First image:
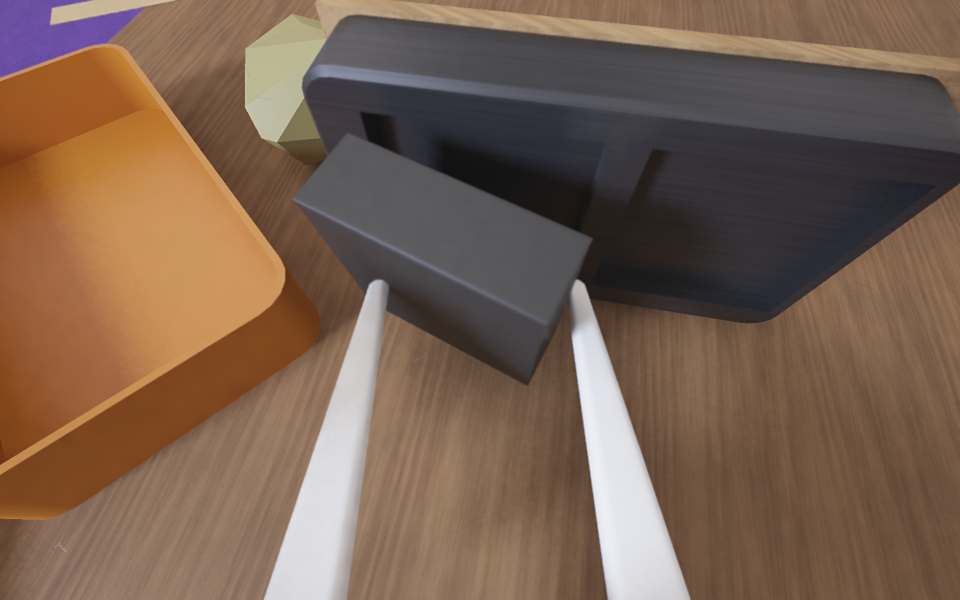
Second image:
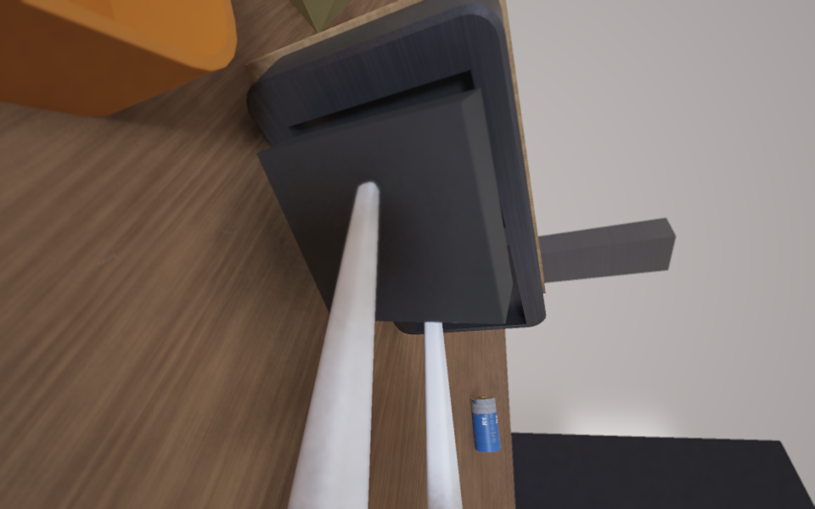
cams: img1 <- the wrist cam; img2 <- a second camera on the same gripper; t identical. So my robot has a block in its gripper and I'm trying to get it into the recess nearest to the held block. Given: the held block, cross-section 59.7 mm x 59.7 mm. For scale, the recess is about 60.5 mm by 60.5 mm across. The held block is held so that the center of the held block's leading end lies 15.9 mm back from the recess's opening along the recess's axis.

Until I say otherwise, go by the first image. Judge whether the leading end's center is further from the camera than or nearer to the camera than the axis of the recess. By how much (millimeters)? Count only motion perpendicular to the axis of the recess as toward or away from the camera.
nearer, 2.5 mm

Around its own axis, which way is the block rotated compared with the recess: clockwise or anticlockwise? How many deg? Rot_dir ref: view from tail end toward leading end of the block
0°

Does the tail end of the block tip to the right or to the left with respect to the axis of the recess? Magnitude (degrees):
left, 17°

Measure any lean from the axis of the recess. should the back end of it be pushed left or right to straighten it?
right

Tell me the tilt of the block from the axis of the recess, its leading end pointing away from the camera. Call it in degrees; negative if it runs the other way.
-10
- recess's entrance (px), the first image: (481, 211)
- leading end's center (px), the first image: (470, 249)
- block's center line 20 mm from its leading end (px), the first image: (433, 308)
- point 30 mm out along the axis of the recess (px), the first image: (460, 297)
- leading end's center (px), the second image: (405, 209)
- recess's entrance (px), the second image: (405, 181)
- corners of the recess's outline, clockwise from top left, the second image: (287, 126), (470, 69), (505, 227), (365, 250)
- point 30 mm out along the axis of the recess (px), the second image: (391, 241)
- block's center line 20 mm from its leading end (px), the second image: (381, 238)
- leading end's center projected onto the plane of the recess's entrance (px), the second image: (411, 180)
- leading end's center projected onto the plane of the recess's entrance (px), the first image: (481, 206)
